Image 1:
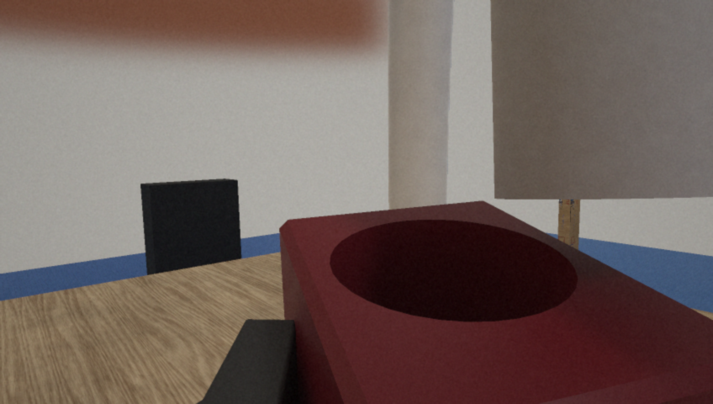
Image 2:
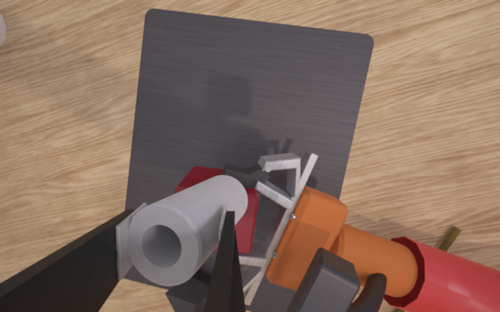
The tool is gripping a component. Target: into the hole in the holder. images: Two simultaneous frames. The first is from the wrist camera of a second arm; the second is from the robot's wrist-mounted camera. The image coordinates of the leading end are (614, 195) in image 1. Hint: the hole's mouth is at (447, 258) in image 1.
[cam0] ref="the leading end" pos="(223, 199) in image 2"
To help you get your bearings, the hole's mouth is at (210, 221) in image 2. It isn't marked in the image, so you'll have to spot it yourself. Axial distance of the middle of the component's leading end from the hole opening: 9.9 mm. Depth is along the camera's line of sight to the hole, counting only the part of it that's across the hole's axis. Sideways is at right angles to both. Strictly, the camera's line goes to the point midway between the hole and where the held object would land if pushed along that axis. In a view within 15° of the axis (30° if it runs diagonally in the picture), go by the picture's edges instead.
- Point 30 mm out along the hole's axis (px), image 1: (459, 41)
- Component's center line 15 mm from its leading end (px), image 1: (613, 84)
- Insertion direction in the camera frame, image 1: [0.01, 0.96, 0.29]
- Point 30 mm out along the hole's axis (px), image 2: (203, 244)
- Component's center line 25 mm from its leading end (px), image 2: (208, 211)
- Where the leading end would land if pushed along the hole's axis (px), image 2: (224, 194)
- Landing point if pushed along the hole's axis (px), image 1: (603, 263)
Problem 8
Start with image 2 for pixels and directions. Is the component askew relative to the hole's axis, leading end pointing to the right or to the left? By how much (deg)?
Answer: 16 deg right
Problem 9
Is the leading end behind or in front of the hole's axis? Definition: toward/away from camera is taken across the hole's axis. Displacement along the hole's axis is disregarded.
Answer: In front
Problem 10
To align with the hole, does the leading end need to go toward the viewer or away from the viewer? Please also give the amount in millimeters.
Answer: 21.2 mm away
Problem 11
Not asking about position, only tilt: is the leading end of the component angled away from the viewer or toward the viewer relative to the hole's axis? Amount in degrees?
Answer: 1 deg away
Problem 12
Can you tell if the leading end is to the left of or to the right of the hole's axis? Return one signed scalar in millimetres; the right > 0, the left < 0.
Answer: +5.1
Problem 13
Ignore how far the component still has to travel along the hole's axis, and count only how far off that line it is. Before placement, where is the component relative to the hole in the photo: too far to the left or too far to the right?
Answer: It's too far to the right.
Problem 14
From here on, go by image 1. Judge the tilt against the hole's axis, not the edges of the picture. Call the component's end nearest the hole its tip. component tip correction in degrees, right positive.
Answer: -7
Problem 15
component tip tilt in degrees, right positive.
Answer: 7
